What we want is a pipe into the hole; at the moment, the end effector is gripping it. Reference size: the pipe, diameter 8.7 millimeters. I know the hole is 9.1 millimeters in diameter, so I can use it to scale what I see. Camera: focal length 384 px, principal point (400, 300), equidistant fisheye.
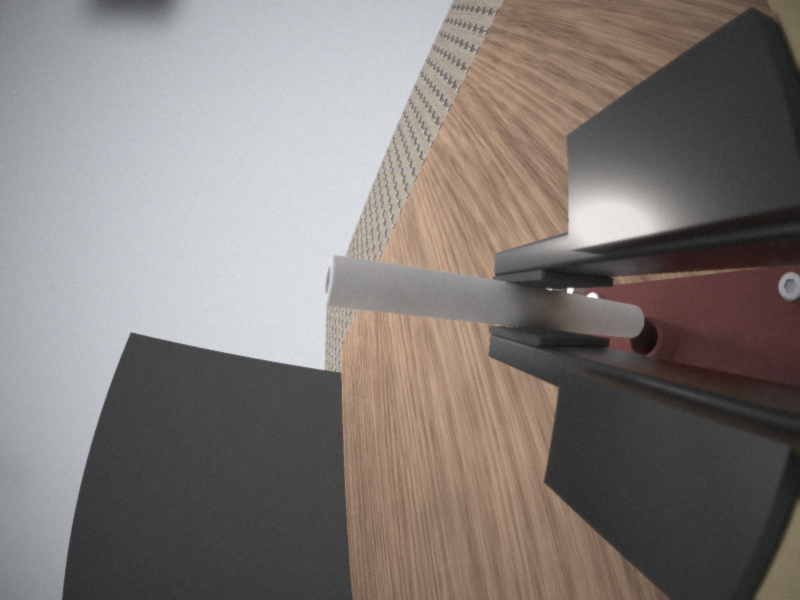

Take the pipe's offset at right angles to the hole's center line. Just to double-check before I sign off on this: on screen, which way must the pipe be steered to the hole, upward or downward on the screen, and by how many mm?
Downward, 3.4 mm
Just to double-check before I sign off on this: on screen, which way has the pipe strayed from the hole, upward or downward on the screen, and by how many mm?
Upward, 3.4 mm
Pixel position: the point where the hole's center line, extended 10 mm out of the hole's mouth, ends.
(622, 332)
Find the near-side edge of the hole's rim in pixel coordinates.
(657, 342)
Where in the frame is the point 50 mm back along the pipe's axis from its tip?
(474, 299)
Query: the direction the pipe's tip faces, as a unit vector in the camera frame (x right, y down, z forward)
[0.94, 0.12, 0.32]
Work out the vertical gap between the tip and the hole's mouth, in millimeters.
1.9 mm
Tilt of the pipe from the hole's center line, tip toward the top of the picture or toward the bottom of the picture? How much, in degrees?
Up, 5 deg
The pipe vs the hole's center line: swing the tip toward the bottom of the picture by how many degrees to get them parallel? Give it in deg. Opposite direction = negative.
5
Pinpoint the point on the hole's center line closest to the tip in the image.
(640, 337)
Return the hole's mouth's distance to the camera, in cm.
10.7 cm
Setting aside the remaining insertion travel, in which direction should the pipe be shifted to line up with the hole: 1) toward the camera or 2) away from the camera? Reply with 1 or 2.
1
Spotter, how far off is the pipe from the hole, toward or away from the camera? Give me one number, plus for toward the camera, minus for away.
-4.2 mm
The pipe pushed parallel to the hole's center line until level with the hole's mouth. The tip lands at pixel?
(635, 322)
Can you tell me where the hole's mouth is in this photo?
(643, 338)
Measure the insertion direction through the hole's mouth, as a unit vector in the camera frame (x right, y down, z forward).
[0.92, 0.19, 0.33]
